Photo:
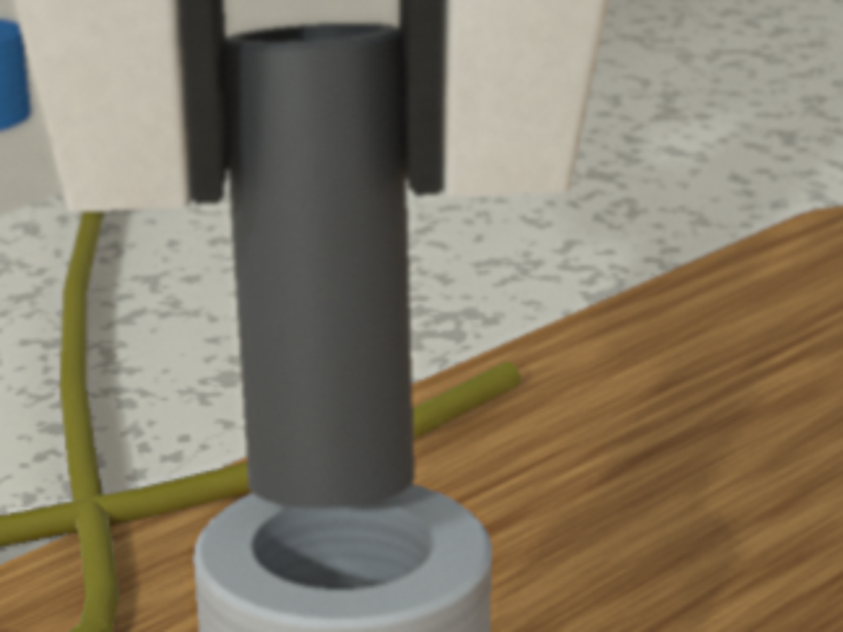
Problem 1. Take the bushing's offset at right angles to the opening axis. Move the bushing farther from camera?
No
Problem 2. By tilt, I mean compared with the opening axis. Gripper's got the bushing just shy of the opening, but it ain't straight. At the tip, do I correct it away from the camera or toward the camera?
Away
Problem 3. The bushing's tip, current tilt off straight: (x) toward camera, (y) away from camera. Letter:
x
